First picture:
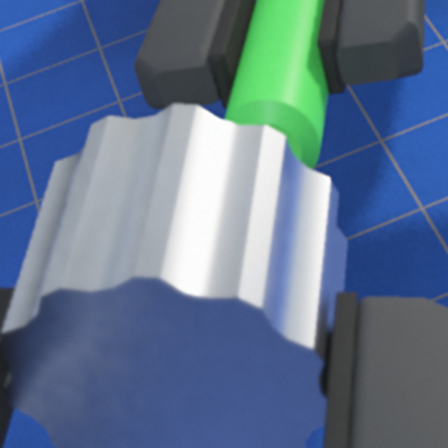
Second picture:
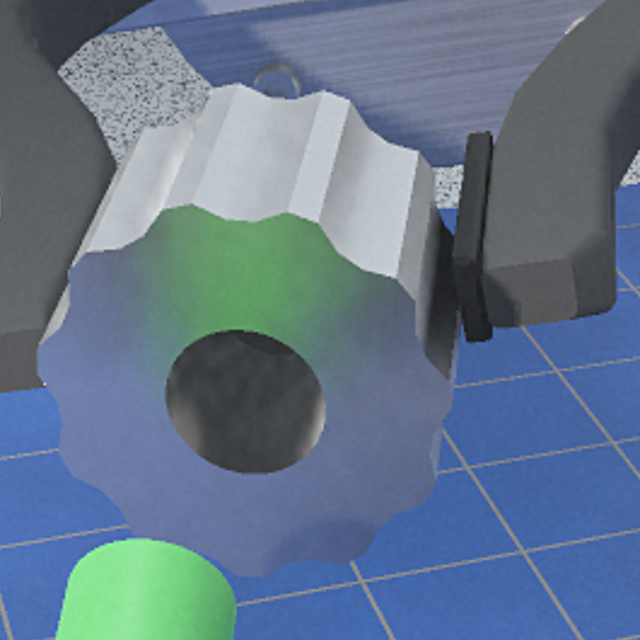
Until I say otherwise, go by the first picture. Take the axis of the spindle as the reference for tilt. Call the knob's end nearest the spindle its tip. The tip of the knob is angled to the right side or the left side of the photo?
It is angled to the left side.
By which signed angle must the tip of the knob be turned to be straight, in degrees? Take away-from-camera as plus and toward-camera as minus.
+9°
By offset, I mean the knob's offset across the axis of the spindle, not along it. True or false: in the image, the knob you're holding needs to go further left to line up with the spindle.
False
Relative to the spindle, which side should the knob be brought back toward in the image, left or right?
Right
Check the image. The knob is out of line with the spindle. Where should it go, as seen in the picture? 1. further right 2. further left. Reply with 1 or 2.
1
